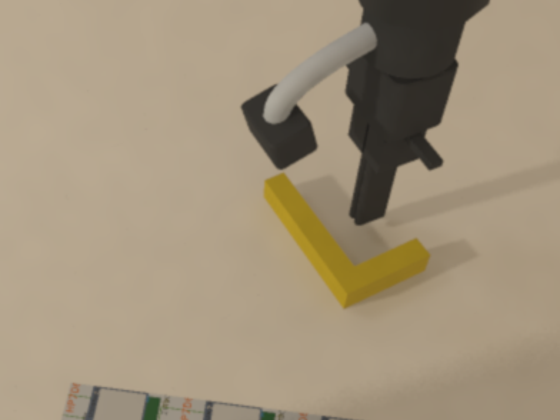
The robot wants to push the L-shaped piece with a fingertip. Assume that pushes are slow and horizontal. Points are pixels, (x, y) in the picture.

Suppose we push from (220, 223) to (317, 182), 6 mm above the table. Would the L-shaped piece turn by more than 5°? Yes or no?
Yes
